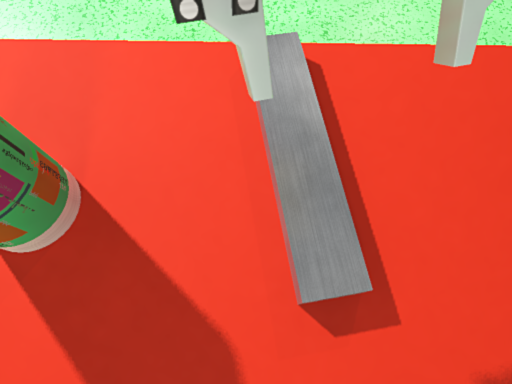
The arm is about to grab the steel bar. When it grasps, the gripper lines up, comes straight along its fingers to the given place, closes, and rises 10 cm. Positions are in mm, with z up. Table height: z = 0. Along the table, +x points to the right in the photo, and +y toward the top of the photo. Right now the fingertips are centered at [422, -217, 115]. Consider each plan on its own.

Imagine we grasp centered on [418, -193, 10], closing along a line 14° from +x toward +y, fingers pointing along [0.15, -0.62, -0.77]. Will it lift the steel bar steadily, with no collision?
Yes

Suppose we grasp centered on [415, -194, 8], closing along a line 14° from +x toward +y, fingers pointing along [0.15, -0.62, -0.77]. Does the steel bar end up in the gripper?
Yes.

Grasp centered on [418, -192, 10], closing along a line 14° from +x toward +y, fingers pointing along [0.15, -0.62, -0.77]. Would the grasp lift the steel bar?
Yes

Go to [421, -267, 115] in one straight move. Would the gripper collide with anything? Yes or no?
No

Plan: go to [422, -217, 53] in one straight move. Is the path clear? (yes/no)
yes

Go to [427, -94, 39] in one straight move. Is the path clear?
Yes
